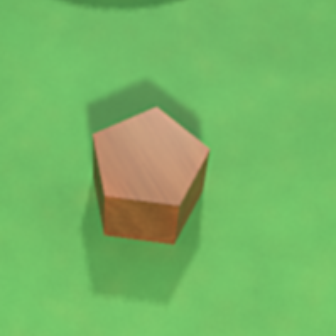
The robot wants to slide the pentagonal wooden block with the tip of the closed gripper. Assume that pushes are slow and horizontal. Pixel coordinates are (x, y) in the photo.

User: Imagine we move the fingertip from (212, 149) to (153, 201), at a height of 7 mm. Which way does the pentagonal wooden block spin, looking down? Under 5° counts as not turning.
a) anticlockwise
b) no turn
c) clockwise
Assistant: c
